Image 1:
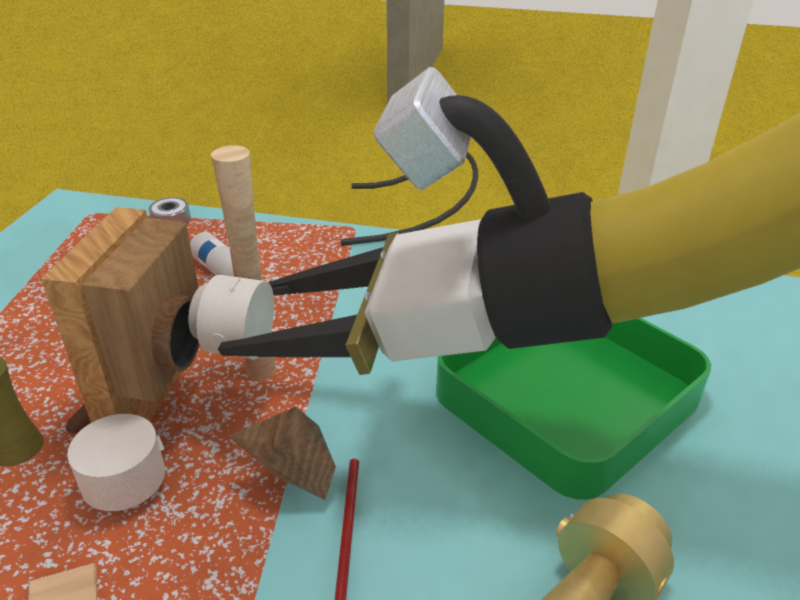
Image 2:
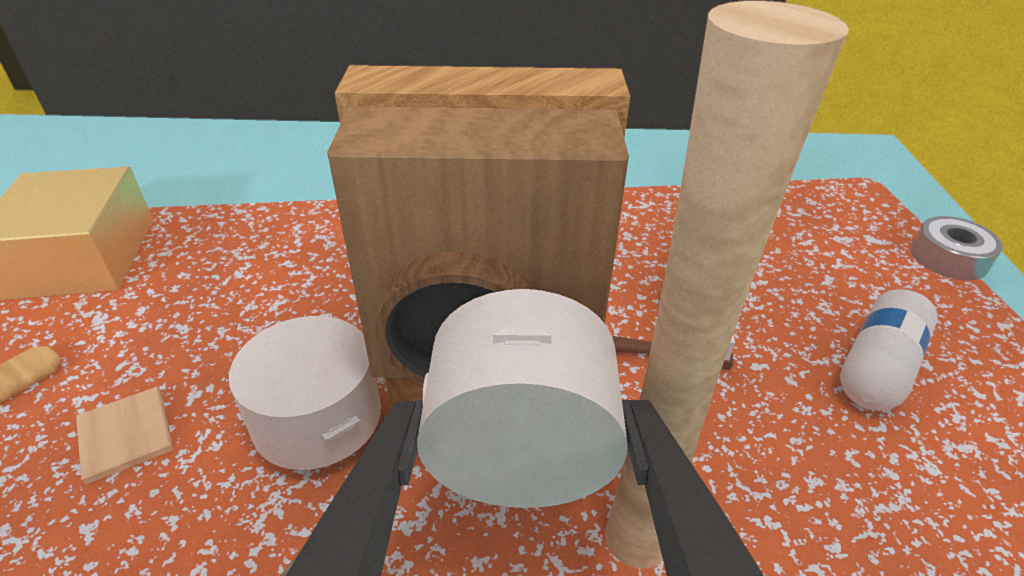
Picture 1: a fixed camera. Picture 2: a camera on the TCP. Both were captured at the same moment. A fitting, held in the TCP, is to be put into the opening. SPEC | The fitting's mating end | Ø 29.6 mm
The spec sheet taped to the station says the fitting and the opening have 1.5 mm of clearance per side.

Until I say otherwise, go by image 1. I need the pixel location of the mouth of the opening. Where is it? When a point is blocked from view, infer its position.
(186, 334)
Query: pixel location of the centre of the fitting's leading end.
(201, 311)
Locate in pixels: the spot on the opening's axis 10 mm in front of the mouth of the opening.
(204, 336)
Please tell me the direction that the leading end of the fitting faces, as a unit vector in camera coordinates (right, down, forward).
[-0.98, -0.14, 0.17]
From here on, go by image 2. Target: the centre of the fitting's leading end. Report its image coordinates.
(524, 333)
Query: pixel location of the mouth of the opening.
(457, 337)
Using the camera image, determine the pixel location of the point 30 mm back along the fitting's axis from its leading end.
(522, 440)
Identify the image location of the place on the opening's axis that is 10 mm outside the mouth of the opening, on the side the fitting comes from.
(454, 368)
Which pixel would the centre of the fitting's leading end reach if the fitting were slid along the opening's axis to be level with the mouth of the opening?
(524, 329)
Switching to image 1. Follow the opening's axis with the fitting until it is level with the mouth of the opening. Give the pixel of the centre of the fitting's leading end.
(198, 310)
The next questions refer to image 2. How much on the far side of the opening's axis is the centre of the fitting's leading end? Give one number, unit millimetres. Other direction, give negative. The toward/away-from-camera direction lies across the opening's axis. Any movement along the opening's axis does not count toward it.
-3.8
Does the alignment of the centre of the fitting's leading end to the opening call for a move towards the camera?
No
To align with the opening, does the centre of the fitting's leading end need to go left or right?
Left
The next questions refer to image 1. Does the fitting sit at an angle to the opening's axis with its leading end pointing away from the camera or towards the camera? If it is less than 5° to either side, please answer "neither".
neither
